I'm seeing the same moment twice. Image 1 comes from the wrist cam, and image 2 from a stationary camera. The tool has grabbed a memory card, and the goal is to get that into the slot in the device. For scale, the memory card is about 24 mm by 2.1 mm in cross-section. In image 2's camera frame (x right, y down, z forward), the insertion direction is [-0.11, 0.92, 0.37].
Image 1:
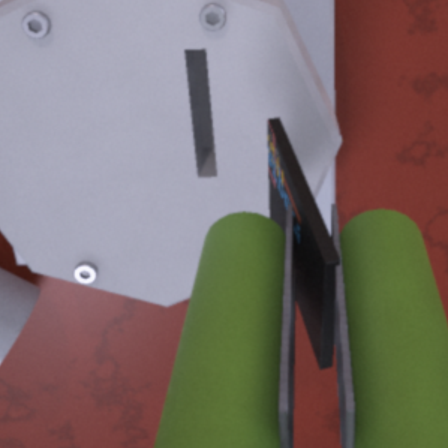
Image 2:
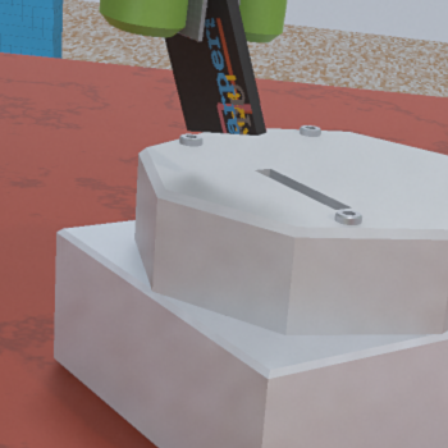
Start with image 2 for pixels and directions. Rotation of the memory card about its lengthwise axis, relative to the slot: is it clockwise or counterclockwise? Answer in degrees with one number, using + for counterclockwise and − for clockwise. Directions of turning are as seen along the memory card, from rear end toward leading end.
0.0
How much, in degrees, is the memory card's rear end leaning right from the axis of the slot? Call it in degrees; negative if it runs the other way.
-17.4
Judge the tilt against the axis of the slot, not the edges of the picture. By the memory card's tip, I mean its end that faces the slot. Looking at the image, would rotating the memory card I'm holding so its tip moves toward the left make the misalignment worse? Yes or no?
No
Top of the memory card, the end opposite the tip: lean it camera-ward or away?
Camera-ward
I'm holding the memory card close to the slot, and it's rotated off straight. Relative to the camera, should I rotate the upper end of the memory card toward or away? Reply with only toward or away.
toward
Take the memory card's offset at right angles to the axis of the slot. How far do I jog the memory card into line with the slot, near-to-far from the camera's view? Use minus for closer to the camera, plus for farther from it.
+1.6 mm
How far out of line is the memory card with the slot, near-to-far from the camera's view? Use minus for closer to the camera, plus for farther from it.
-1.6 mm
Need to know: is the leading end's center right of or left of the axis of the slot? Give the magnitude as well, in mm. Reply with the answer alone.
14.6 mm left
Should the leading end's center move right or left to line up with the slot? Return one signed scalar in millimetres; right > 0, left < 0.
14.6
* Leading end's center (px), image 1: (273, 172)
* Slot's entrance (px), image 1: (201, 116)
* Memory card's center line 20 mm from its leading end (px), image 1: (305, 256)
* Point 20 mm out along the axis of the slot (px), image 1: (191, 168)
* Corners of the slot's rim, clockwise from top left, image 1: (184, 49), (206, 48), (217, 176), (197, 177)
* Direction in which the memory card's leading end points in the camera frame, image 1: [-0.26, -0.59, 0.77]
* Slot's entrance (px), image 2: (301, 188)
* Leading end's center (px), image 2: (225, 132)
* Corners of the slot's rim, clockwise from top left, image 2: (254, 170), (270, 168), (352, 208), (335, 210)
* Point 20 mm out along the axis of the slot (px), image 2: (312, 80)
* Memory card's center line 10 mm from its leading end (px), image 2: (212, 77)
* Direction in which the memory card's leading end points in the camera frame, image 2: [0.20, 0.92, 0.33]
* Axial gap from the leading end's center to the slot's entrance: 9.5 mm
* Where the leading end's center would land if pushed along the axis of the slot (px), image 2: (221, 183)
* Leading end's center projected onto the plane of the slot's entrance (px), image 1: (272, 147)
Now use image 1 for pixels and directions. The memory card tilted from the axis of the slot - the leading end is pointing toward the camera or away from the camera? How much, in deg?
11.3° toward
